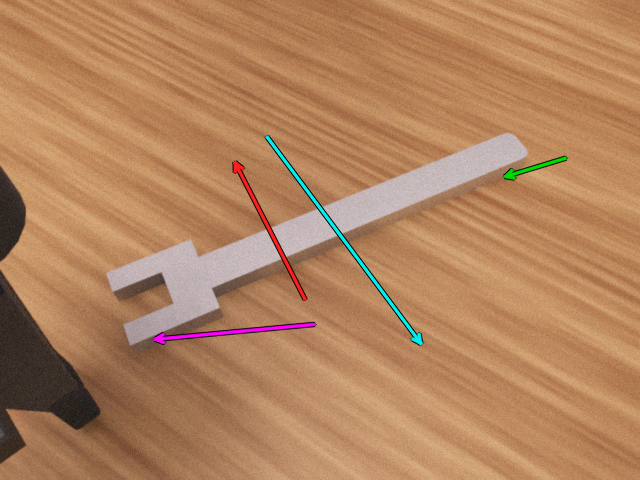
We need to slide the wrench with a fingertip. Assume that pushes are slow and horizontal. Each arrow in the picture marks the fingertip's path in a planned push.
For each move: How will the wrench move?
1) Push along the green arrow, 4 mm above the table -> It slides along with almost no turn.
